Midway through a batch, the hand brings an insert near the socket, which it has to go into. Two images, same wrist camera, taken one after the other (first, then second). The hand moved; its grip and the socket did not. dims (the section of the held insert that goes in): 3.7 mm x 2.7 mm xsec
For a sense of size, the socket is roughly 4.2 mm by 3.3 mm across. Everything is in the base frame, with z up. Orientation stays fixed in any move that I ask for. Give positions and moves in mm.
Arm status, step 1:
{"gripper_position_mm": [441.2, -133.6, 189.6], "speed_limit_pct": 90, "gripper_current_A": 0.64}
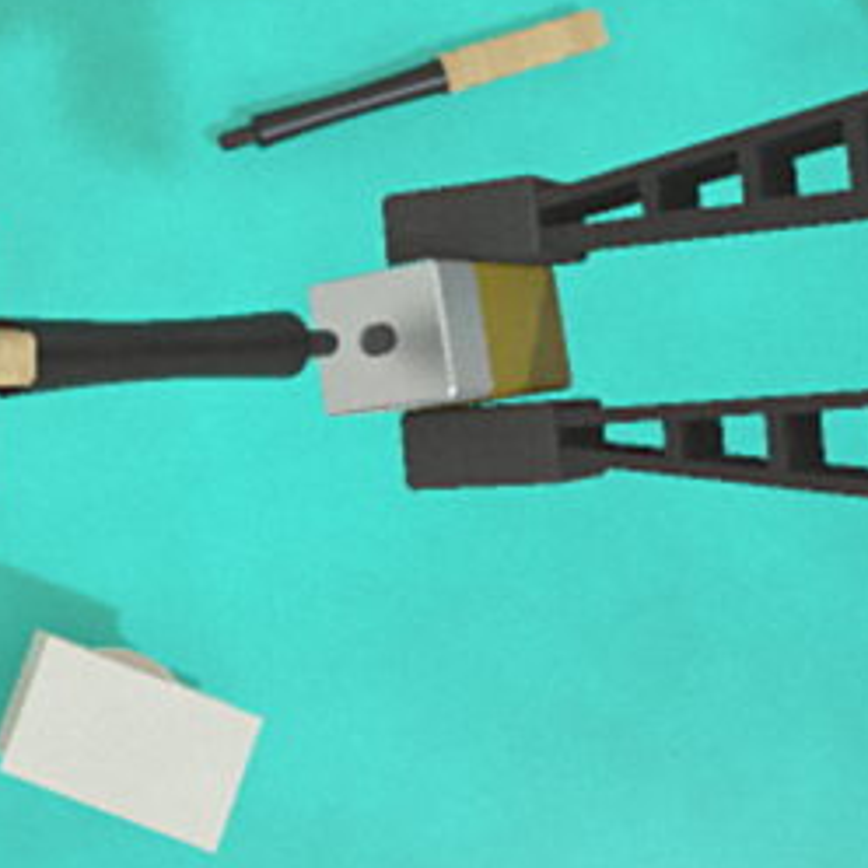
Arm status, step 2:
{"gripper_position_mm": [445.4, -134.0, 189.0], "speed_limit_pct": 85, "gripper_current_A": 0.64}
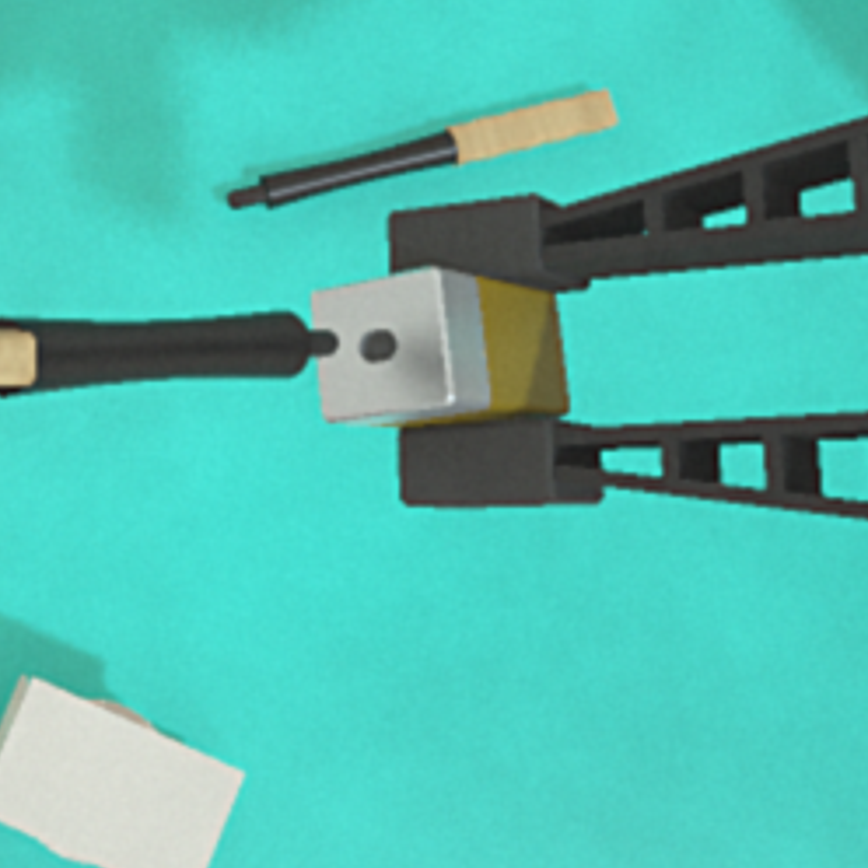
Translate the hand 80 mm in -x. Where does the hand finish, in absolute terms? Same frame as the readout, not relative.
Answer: [365.4, -134.0, 189.0]
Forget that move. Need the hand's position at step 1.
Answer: [441.2, -133.6, 189.6]
